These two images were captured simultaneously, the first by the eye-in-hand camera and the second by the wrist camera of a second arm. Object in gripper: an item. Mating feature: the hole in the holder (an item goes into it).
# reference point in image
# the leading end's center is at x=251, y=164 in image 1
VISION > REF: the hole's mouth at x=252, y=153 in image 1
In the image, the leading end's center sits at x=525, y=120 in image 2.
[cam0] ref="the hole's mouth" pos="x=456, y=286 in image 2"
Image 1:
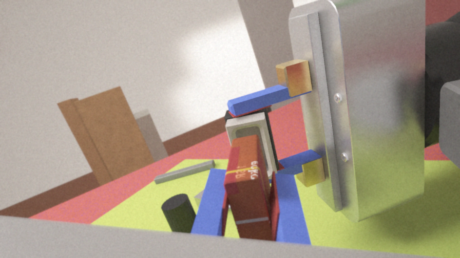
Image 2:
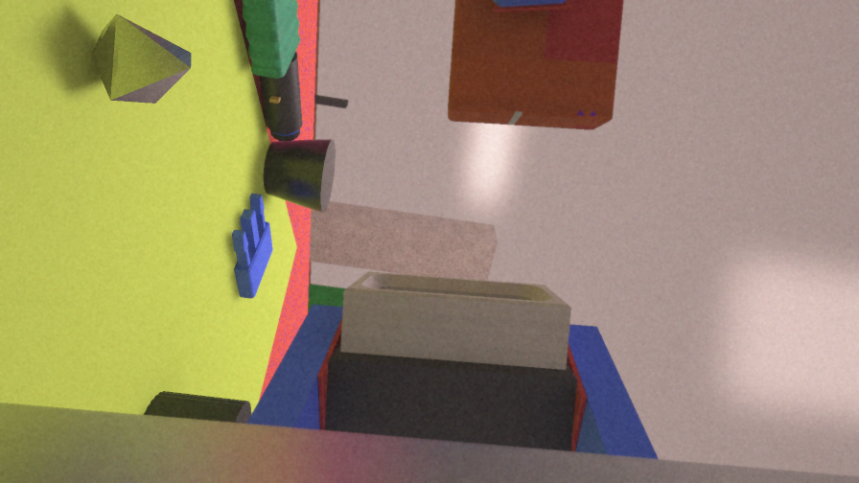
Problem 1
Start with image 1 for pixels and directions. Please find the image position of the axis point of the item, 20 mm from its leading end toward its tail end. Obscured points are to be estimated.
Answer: x=251, y=193
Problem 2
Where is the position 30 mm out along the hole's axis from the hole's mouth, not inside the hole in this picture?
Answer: x=251, y=186
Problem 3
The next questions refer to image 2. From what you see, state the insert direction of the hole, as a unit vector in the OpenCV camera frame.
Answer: [-0.07, 0.99, 0.08]
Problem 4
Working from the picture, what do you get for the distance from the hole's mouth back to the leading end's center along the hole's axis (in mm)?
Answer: 28.6
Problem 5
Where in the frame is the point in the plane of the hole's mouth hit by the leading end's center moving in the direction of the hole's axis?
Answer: x=511, y=292
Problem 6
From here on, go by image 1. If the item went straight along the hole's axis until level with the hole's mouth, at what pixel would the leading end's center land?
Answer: x=252, y=136
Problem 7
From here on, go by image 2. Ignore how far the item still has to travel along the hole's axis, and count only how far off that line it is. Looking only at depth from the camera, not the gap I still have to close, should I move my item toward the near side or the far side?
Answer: Toward the far side.
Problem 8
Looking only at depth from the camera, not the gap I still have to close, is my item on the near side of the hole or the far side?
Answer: It's on the near side.
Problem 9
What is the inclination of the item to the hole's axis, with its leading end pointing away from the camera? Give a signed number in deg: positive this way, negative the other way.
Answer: 0
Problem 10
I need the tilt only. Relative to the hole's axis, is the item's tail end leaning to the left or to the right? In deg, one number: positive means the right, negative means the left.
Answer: 0
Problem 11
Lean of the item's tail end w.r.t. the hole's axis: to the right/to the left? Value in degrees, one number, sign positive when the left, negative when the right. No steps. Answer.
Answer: 0
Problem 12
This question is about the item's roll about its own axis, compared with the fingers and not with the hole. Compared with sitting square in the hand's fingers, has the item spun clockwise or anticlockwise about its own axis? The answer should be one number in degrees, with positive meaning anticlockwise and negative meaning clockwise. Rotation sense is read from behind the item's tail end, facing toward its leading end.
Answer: +16
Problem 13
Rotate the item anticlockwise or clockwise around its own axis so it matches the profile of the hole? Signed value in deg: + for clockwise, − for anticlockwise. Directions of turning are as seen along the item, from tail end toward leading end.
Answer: 0
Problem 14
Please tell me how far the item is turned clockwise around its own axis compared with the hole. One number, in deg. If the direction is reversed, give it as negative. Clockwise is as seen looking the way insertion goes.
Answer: 0
